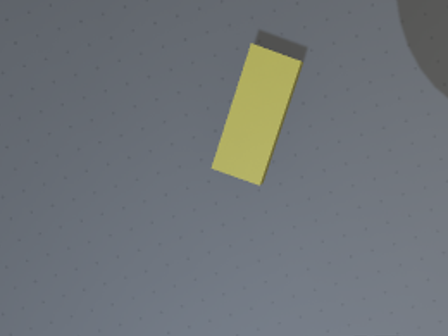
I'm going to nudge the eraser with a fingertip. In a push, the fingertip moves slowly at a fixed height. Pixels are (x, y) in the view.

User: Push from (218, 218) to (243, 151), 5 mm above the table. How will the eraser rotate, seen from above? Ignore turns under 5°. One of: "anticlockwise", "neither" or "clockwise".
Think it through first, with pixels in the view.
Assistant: In the view, it goes mostly up.
The center of mass is at (257, 115).
The push's line passes through the center of mass.
Pushing up, through the center of mass, slides it with almost no turn.
Answer: neither
